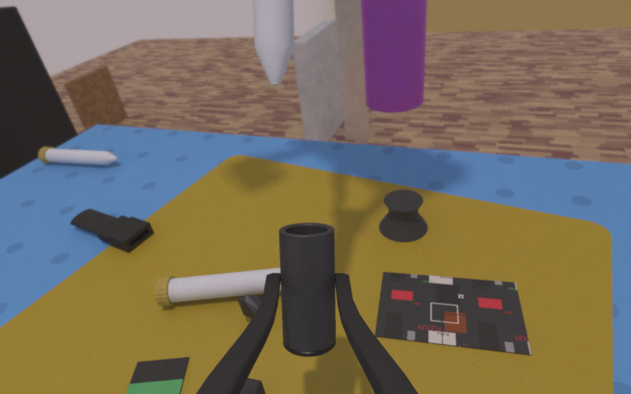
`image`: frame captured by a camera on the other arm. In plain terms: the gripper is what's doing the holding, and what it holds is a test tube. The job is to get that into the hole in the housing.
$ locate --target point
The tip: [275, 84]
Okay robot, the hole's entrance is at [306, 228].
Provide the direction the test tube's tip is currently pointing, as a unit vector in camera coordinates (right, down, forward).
[0.01, 0.99, 0.16]

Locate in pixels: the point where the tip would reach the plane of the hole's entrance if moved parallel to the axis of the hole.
[280, 223]

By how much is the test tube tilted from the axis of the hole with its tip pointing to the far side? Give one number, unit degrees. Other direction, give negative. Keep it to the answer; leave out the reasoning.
0

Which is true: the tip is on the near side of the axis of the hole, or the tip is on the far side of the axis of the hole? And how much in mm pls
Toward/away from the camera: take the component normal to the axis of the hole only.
far side, 10.9 mm

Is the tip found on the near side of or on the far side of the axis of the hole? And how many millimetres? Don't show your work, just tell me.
far side, 10.9 mm
